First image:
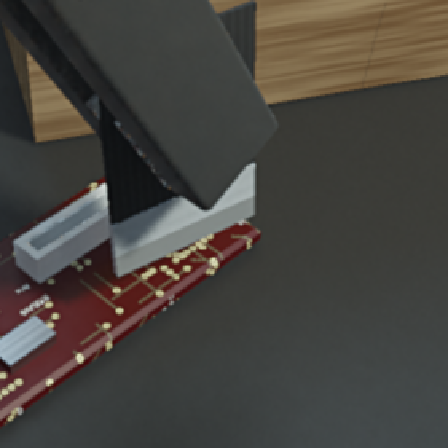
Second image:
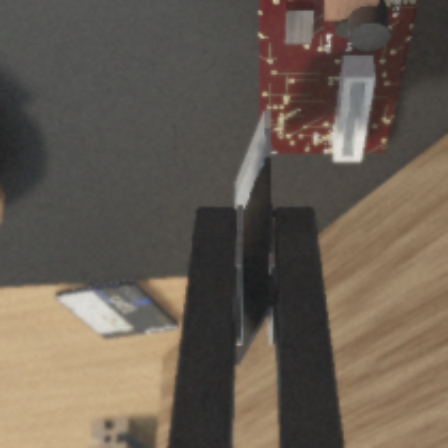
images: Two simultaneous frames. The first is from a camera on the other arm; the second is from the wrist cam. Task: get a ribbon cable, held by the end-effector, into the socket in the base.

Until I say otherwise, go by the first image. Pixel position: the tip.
(185, 243)
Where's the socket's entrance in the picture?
(93, 206)
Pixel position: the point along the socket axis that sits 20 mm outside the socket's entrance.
(86, 102)
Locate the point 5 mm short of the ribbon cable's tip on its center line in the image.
(184, 218)
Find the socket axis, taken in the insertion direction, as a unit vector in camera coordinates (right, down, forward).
[-0.01, 0.71, 0.71]
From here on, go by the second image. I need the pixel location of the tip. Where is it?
(252, 147)
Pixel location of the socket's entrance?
(353, 121)
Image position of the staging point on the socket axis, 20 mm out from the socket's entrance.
(361, 215)
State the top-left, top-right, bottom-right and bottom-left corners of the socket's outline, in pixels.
(352, 82), (366, 82), (354, 156), (341, 156)
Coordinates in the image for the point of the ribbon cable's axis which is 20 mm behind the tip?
(253, 242)
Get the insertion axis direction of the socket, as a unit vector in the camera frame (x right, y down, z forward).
[-0.02, -0.78, 0.62]
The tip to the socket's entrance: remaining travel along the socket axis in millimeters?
5 mm
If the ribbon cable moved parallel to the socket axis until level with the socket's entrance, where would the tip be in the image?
(252, 124)
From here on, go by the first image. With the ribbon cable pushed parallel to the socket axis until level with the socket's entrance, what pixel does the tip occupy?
(185, 268)
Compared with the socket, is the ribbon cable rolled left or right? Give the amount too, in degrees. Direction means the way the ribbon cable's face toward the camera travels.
Left, 14°
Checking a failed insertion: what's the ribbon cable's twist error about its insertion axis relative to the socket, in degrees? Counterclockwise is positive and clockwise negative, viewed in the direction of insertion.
-14°
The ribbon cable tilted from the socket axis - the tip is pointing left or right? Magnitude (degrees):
Right, 2°
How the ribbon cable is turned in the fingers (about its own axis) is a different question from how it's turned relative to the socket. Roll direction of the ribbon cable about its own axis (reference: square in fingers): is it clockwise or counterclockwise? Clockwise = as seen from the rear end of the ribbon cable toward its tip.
Clockwise
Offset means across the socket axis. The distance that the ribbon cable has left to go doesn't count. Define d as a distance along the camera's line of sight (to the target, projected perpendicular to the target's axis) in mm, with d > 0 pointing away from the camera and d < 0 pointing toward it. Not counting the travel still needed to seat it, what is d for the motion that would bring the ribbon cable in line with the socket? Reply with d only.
14
